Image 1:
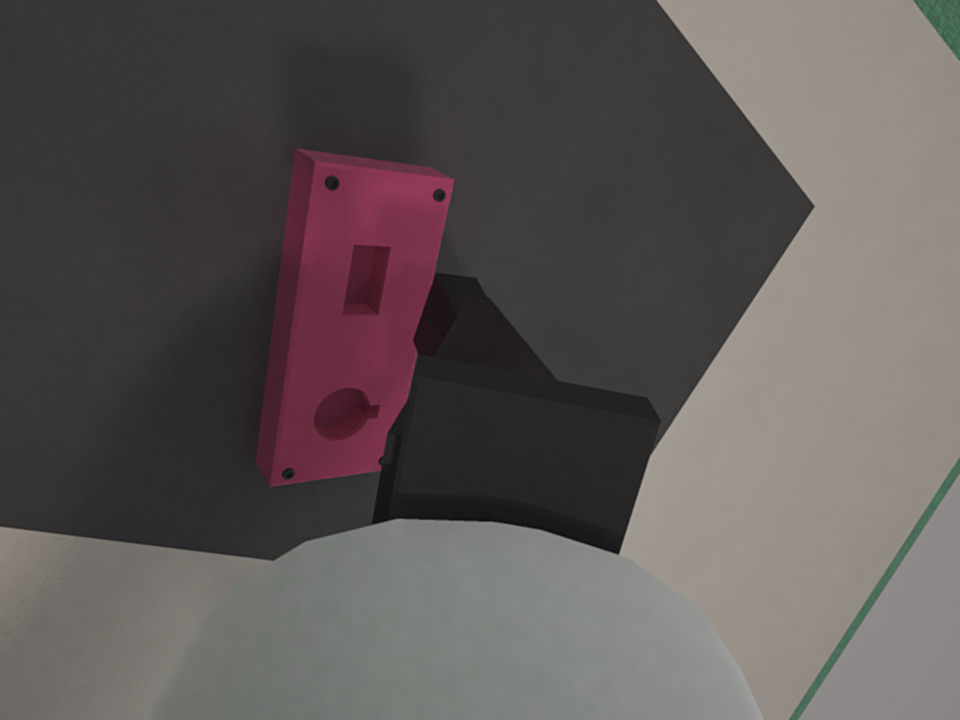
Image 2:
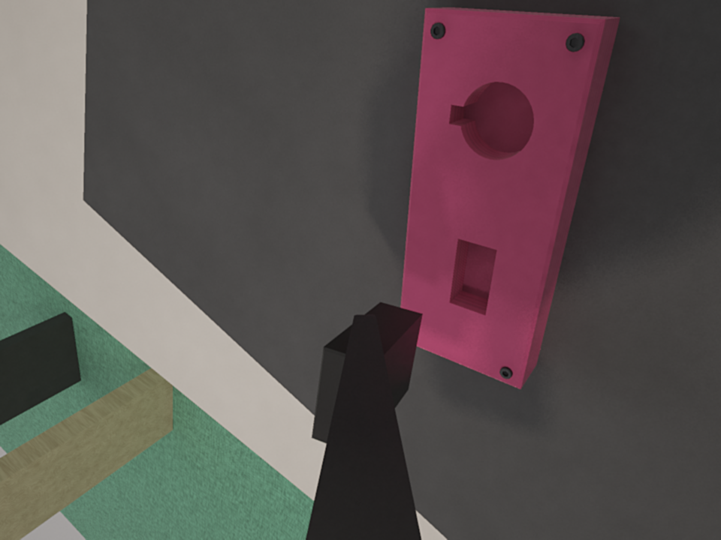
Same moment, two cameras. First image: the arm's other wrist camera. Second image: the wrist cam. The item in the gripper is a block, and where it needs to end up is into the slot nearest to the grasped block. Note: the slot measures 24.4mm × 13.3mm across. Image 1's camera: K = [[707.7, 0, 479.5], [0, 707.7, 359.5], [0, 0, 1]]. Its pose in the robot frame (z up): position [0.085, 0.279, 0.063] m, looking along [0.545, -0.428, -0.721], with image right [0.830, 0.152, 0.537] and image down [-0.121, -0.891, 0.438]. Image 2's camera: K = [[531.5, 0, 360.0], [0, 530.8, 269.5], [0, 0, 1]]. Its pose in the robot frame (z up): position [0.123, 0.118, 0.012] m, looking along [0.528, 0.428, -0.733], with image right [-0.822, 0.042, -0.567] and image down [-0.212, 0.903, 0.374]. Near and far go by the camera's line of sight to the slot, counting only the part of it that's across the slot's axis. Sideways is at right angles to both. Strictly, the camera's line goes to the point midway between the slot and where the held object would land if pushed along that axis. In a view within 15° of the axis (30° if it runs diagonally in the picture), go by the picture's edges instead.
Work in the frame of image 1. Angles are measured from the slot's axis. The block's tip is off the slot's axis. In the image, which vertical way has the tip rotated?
Up
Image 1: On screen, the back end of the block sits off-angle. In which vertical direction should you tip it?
Up
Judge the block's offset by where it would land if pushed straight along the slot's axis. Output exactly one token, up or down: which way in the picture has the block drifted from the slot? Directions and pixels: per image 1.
up
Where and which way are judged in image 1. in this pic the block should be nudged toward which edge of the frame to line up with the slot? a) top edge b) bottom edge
b
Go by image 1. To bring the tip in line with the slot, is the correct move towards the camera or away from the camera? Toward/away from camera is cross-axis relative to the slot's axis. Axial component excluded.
Towards
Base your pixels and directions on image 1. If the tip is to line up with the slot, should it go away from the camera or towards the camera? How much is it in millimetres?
Towards, 0.7 mm
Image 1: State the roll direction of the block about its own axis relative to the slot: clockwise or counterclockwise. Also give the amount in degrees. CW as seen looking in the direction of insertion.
0°
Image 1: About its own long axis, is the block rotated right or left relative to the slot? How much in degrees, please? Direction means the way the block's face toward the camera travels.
0°
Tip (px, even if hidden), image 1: [443, 308]
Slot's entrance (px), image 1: [366, 281]
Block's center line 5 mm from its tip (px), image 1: [448, 318]
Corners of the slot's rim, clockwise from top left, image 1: [354, 244], [391, 246], [378, 315], [342, 315]
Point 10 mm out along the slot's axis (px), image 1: [379, 292]
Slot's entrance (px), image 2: [471, 277]
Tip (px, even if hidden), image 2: [395, 345]
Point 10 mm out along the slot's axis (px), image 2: [458, 289]
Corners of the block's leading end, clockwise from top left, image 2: [382, 303], [421, 314], [407, 386], [370, 374]
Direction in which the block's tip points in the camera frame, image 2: [0.38, -0.22, 0.90]
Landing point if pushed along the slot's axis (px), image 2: [455, 290]
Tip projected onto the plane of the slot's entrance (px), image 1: [384, 262]
